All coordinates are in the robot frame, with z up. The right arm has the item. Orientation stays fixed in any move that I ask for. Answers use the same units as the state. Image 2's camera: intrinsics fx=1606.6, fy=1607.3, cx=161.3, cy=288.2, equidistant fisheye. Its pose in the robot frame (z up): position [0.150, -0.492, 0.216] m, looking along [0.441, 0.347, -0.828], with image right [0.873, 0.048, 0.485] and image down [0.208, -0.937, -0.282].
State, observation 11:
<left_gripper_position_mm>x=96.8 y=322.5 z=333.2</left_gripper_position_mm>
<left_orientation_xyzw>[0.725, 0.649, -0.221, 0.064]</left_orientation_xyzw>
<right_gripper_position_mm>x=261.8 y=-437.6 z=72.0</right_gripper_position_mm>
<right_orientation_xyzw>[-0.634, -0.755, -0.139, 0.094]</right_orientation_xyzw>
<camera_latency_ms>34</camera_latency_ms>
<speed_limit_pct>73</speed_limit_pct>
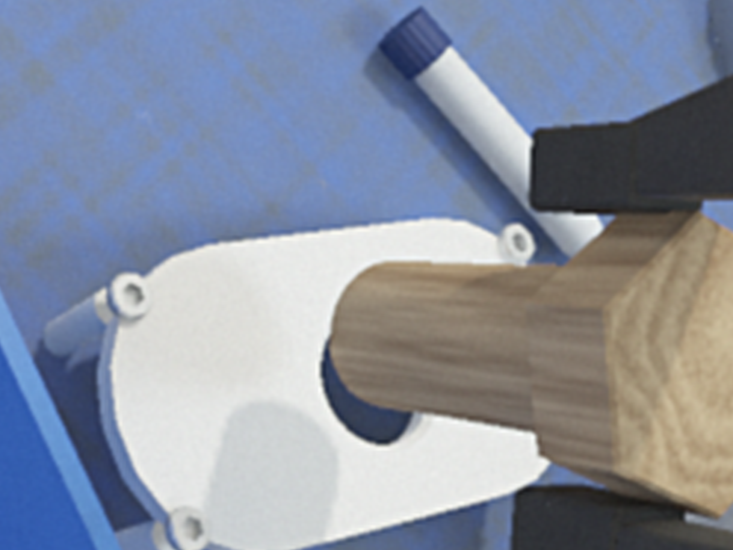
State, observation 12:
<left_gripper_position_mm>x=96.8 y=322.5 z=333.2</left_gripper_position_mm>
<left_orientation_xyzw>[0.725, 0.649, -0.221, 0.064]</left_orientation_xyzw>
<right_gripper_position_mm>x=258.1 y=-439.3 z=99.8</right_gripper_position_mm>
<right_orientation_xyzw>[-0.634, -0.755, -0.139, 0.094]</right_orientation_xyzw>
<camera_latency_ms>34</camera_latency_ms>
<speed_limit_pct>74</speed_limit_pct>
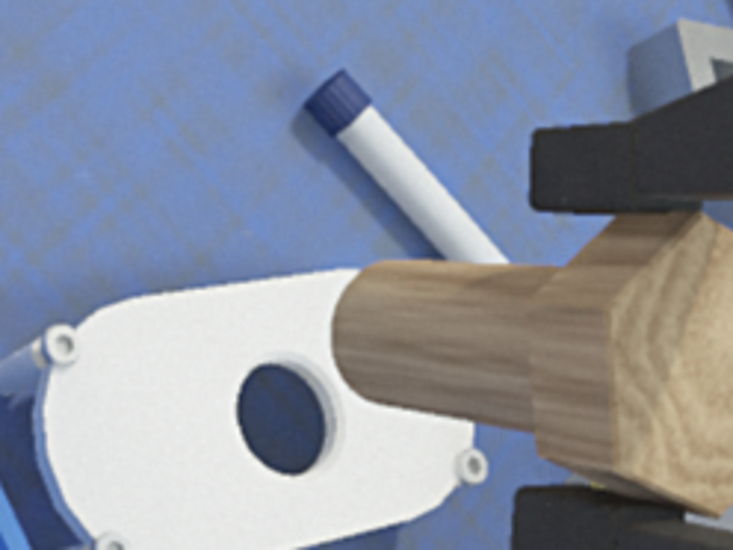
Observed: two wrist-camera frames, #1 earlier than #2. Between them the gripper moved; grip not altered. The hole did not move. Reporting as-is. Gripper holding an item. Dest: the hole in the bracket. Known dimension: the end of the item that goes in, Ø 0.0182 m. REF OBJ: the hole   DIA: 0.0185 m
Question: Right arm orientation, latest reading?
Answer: [-0.634, -0.755, -0.139, 0.094]

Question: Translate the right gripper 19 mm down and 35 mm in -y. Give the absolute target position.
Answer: x=258.1 y=-474.3 z=80.8

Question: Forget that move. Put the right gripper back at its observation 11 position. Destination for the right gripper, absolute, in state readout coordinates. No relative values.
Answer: x=261.8 y=-437.6 z=72.0
